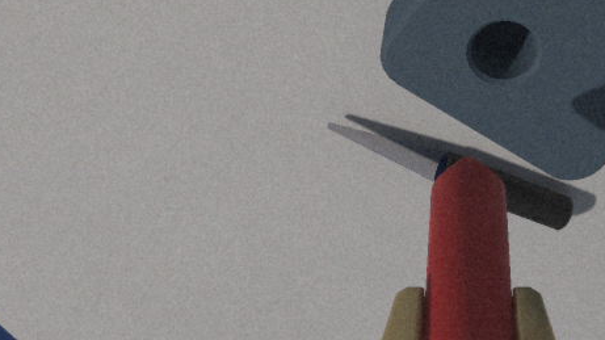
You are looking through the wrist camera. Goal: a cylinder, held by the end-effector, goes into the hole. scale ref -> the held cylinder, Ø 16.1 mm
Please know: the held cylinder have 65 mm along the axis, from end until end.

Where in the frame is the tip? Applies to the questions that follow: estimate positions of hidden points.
(468, 167)

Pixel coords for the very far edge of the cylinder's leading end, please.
(469, 177)

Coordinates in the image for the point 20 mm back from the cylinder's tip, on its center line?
(468, 227)

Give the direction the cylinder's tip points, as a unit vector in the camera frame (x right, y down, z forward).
[0.00, -0.61, 0.79]

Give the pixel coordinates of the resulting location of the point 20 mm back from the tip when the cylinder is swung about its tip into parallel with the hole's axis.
(468, 227)

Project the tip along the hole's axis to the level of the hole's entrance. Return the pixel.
(468, 93)

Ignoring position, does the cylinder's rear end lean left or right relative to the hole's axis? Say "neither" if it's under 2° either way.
neither

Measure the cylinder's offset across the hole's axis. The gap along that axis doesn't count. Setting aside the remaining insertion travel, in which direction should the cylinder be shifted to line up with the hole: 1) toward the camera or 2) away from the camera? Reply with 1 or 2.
1

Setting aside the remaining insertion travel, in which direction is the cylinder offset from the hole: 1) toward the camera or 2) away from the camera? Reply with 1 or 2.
2

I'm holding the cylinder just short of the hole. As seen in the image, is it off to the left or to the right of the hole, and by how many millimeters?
To the left, 9 mm

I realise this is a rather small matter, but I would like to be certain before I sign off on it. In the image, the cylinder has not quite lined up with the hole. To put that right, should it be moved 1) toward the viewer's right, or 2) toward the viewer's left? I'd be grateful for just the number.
1

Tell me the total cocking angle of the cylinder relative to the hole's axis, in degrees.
0
